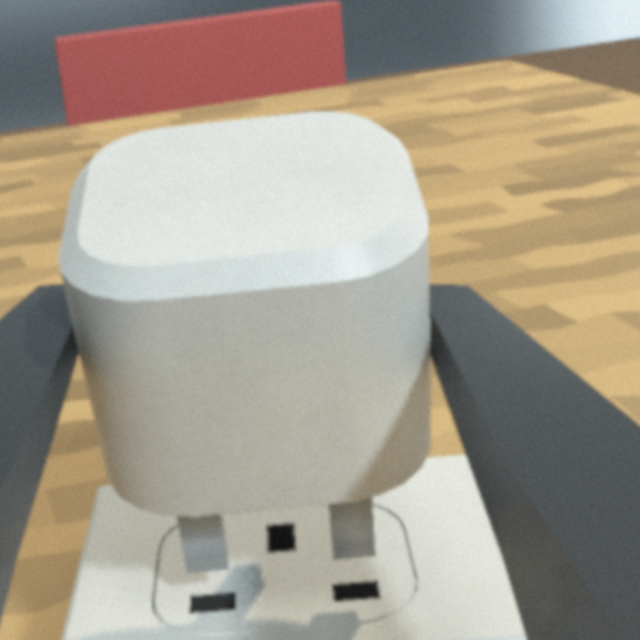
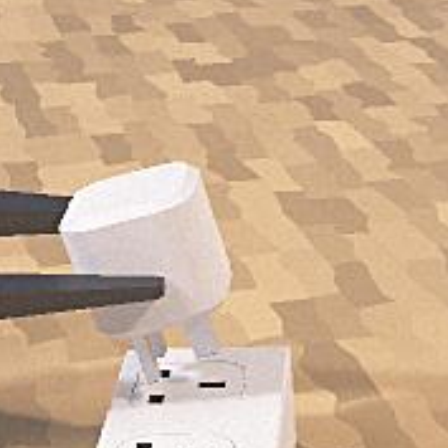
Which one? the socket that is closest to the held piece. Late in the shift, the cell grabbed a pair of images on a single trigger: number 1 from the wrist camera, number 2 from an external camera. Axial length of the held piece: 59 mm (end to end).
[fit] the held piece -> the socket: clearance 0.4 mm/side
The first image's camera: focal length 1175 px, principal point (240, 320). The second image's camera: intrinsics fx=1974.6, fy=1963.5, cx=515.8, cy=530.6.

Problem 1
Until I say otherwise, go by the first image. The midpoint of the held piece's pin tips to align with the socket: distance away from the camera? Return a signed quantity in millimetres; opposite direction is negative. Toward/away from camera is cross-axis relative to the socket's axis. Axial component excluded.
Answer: 0
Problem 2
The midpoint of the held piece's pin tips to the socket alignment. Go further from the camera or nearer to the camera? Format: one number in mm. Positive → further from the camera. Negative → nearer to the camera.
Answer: 0
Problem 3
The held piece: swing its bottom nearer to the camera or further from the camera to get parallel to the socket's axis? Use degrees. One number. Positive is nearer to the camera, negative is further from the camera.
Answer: 13
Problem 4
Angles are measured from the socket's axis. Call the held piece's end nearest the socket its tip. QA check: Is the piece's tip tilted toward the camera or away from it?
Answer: The tip is tilted 13° away from the camera.
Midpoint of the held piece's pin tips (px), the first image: (277, 513)
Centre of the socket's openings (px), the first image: (282, 562)
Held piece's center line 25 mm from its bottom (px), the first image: (262, 388)
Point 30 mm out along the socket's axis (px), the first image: (265, 393)
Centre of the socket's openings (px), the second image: (188, 385)
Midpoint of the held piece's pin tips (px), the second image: (186, 359)
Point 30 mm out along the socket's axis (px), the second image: (181, 299)
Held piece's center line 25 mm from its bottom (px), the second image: (161, 289)
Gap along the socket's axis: 9 mm
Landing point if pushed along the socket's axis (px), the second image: (188, 385)
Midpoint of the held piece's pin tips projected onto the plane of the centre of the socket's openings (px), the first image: (282, 563)
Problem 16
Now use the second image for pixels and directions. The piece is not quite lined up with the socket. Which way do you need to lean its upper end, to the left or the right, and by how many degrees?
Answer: To the right, 13°
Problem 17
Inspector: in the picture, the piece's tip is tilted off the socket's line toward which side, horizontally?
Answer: Right
